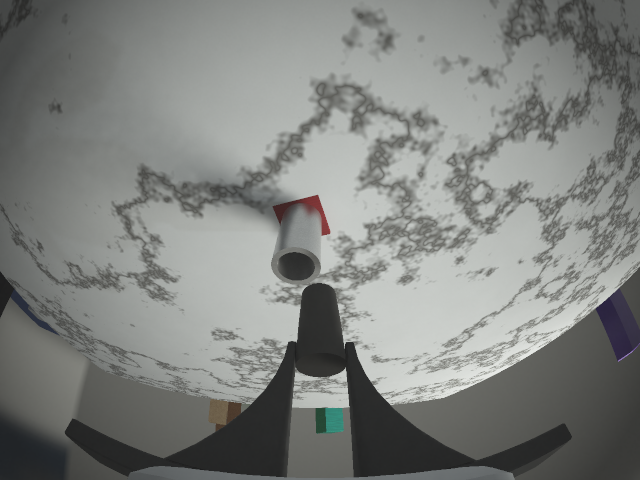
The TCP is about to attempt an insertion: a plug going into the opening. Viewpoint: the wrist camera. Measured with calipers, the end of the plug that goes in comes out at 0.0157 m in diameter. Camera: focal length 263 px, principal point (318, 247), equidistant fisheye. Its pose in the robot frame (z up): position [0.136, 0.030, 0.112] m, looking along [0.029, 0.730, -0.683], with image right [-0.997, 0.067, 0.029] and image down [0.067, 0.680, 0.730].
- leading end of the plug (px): (318, 295)
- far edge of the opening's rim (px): (295, 280)
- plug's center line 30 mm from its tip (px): (320, 359)
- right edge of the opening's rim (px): (314, 268)
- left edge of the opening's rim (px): (276, 265)
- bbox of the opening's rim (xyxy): [276, 252, 314, 280]
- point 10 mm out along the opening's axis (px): (293, 283)
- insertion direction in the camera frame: [0.02, -0.60, 0.80]
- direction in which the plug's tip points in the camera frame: [-0.02, -0.57, 0.82]
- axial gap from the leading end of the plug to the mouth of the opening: 12.5 mm
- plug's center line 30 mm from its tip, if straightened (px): (317, 360)
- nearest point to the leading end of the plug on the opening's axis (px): (293, 287)
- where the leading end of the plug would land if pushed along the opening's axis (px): (319, 274)

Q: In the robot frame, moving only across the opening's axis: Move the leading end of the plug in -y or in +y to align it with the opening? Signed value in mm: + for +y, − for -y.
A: -4.9

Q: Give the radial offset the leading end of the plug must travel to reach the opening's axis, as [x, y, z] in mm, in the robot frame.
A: [9.9, -4.9, -1.2]

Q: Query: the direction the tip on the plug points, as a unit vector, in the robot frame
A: [0.01, 0.21, -0.98]

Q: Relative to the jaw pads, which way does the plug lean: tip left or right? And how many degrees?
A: left, 2°

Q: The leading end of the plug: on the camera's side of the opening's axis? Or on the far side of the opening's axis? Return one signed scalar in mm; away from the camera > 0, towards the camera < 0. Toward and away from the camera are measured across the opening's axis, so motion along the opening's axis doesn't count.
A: 3.5

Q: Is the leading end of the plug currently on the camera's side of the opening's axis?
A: no

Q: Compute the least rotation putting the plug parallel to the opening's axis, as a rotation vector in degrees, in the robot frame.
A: [-2, 2, 0]

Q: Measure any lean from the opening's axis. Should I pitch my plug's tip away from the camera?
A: No.

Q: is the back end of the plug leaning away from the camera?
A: no

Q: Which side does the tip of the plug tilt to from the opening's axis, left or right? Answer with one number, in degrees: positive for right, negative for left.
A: -2

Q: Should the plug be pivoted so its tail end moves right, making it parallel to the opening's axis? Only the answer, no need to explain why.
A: no
